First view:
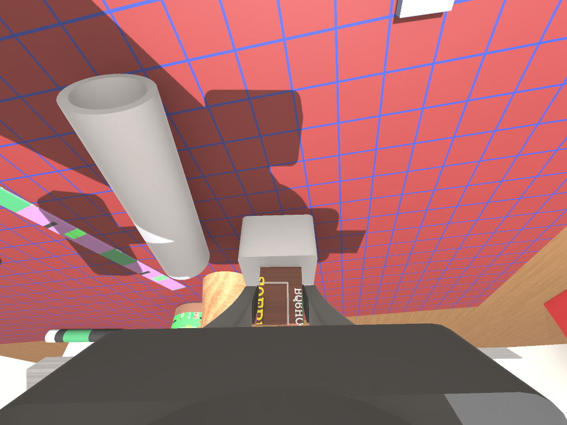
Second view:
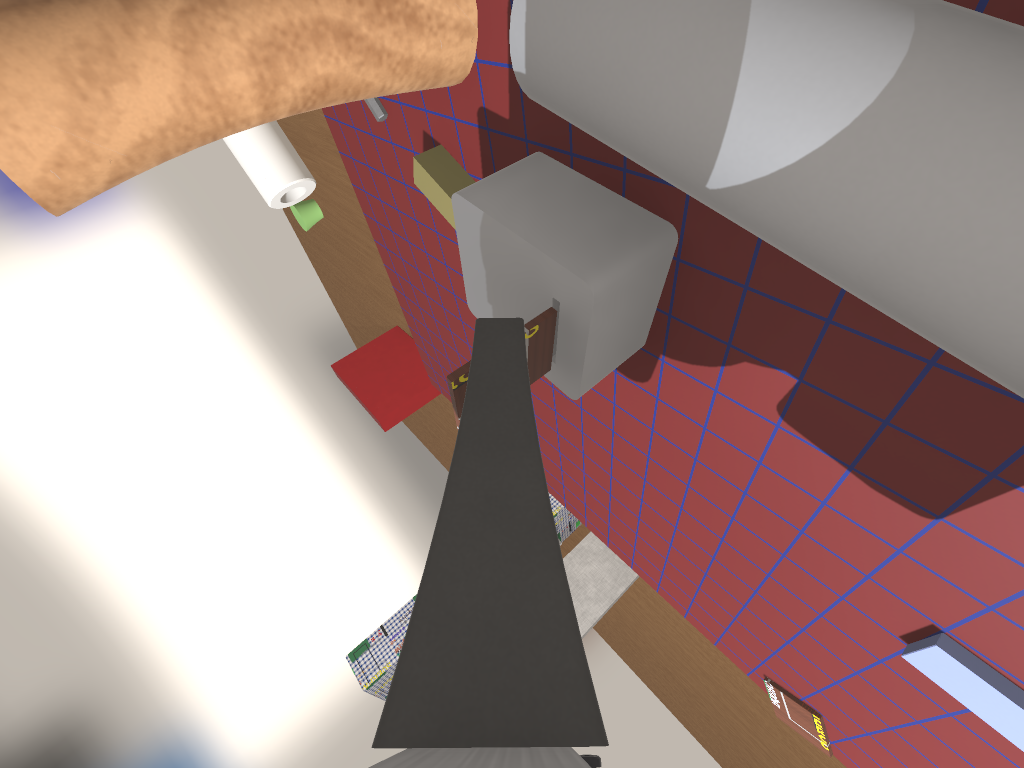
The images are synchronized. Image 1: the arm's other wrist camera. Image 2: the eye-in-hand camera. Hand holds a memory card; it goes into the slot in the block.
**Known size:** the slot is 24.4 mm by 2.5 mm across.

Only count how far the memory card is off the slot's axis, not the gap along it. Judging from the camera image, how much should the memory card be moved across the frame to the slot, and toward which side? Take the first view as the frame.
1 mm toward the left
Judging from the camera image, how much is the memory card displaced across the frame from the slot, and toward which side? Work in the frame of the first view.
1 mm toward the right
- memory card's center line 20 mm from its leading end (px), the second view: (493,381)
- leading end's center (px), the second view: (551,340)
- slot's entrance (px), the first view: (279,265)
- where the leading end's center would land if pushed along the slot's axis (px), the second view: (556,337)
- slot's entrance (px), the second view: (554,333)
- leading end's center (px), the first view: (280,267)
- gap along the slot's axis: 2 mm
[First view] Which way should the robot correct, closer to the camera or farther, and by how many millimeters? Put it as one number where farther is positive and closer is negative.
+1 mm
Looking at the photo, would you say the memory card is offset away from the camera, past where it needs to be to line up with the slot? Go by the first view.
No
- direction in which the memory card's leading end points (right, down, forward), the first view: [-0.01, -0.76, 0.65]
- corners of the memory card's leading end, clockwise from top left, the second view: (551,306), (557,311), (551,369), (546,365)
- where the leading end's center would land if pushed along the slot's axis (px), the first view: (280,265)
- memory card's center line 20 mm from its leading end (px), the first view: (280,301)
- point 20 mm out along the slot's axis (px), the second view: (496,374)
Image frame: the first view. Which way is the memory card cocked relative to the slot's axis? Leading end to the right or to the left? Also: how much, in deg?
0.8° right
